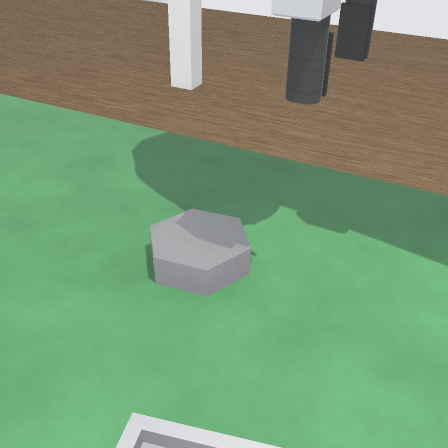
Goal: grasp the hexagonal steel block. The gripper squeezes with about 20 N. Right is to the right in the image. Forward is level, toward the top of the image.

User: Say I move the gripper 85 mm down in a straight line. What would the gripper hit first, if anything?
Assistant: Nothing
